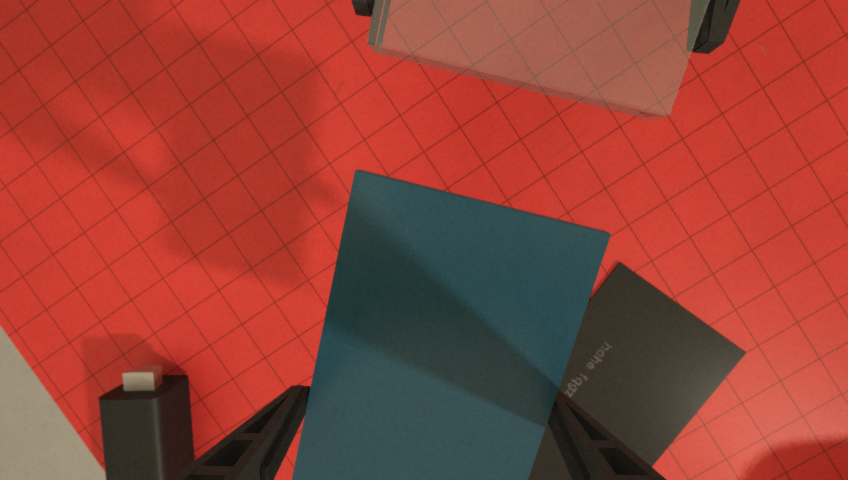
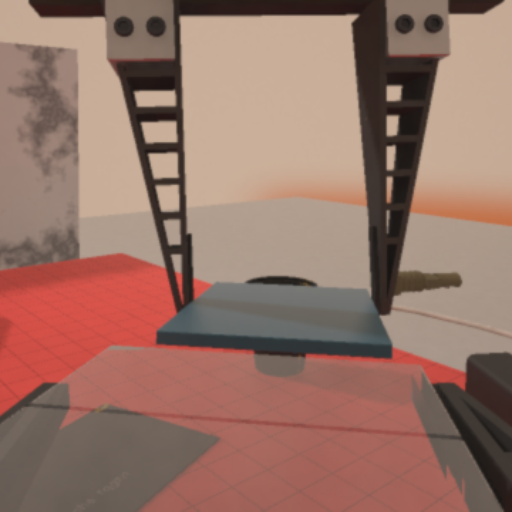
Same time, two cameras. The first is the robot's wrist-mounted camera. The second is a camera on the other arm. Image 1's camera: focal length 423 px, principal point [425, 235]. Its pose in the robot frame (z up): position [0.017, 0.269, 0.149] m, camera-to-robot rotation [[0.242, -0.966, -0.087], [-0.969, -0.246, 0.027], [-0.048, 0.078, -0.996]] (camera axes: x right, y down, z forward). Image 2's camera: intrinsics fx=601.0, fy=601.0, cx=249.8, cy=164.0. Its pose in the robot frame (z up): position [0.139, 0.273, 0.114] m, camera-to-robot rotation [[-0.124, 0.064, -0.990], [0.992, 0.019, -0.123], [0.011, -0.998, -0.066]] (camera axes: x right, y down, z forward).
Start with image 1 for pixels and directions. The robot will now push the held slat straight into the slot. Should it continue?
Yes. It's lined up and straight, so push it straight in.
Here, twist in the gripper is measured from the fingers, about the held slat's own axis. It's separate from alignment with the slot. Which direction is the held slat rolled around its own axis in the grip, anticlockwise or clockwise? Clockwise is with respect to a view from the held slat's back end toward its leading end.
Anticlockwise
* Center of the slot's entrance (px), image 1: [513, 83]
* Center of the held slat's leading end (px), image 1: [481, 200]
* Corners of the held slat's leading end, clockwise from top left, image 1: [355, 169], [358, 169], [606, 230], [611, 233]
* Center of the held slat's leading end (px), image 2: [271, 344]
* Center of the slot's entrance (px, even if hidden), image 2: [260, 375]
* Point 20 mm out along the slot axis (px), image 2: [270, 346]
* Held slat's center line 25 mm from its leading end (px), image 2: [280, 319]
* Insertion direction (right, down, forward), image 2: [-0.12, -0.05, -0.99]
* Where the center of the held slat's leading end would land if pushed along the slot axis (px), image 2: [260, 376]
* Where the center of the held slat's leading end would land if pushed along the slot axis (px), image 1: [513, 83]
